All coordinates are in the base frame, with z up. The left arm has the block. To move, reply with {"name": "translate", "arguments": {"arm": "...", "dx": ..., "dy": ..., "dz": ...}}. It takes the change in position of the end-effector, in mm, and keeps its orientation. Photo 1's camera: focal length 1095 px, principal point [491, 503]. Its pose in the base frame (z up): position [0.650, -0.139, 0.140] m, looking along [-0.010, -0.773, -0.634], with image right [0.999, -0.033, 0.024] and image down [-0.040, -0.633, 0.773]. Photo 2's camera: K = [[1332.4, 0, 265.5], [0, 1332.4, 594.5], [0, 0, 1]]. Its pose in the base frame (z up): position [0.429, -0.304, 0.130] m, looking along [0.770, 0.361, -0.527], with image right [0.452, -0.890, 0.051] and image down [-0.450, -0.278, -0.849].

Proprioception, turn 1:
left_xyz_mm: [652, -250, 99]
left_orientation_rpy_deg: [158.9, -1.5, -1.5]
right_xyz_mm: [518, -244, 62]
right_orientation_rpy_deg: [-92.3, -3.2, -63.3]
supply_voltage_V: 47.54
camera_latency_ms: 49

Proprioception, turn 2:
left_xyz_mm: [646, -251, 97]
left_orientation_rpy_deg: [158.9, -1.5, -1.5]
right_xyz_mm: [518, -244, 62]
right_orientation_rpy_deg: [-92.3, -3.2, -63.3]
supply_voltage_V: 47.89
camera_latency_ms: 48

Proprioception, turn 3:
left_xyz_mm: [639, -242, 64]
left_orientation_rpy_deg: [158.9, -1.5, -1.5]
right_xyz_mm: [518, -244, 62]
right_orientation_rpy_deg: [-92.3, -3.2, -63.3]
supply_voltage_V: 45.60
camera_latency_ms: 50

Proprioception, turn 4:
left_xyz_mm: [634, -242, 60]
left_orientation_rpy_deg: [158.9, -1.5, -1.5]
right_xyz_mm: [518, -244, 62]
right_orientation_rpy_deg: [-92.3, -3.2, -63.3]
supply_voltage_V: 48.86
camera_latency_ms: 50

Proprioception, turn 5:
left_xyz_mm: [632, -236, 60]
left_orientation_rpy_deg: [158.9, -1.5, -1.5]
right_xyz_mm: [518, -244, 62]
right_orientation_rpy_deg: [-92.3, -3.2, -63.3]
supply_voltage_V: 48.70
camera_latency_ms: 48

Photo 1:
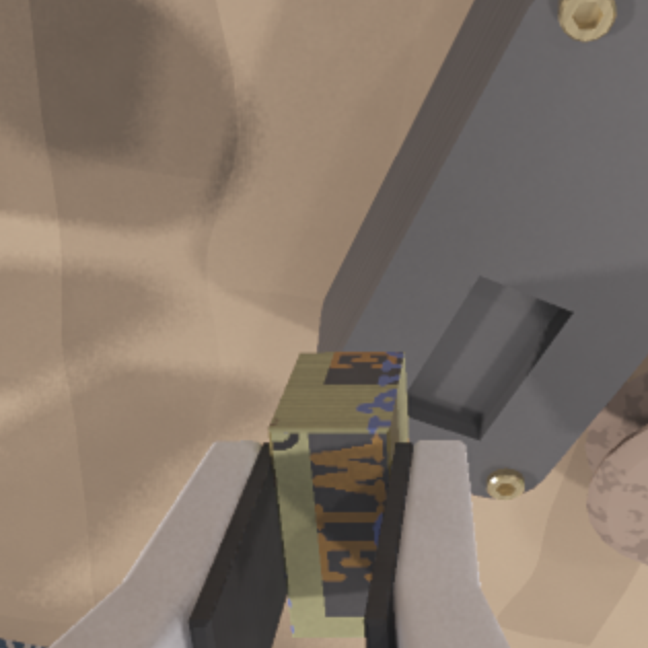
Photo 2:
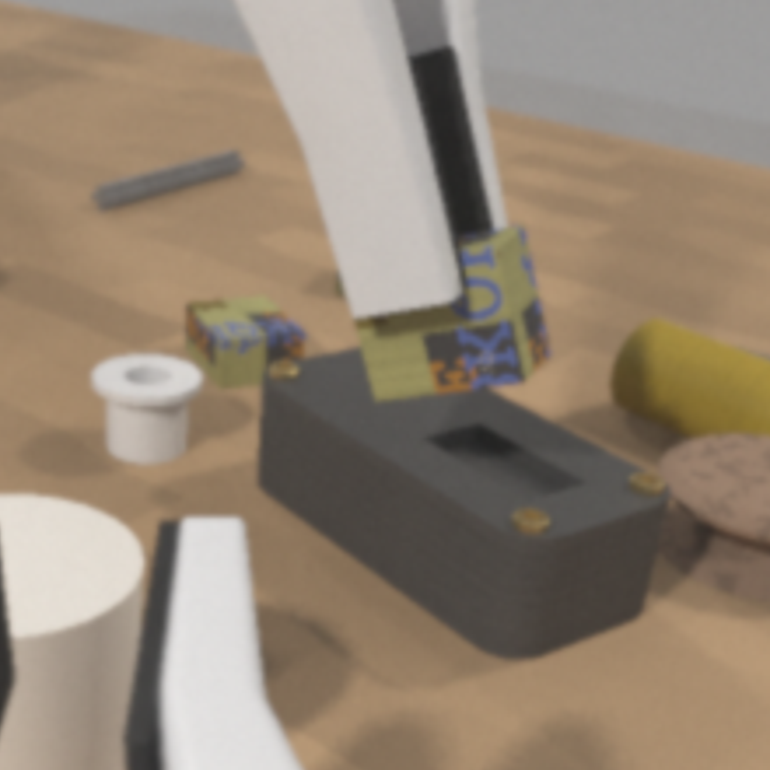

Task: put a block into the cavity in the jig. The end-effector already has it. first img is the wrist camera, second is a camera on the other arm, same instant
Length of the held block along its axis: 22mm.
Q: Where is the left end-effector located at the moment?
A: [632, -236, 60]

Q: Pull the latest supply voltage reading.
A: 48.70 V
